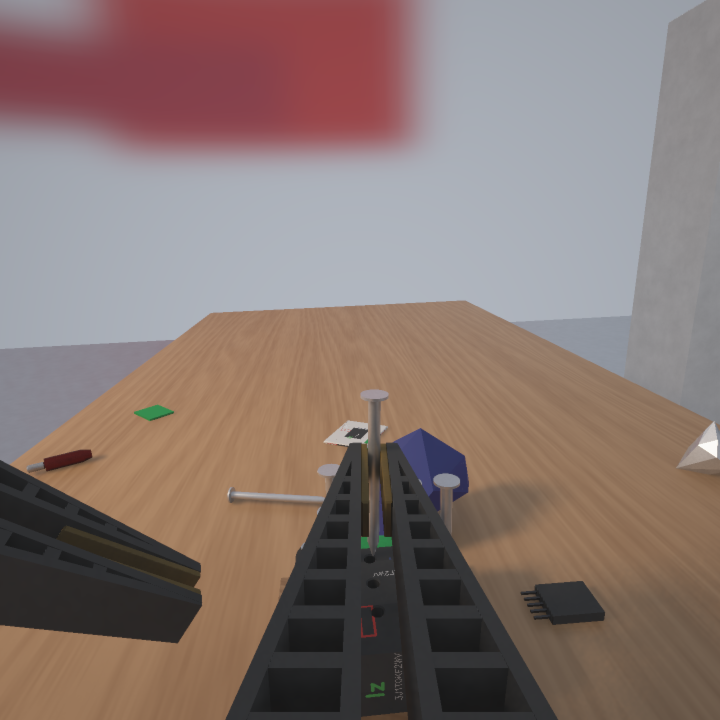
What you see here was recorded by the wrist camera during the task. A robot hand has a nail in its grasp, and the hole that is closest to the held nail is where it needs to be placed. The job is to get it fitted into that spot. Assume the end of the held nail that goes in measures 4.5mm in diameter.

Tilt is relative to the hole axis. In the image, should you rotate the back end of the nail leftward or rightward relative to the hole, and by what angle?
Leftward, 2°
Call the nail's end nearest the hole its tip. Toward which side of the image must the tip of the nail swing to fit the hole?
Right
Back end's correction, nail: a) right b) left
b
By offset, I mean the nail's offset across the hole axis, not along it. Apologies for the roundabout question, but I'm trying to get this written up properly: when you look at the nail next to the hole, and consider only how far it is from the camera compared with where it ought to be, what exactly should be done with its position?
Move it farther from the camera
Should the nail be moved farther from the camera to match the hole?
Yes
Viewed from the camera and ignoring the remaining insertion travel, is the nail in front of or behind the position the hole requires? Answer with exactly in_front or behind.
in_front
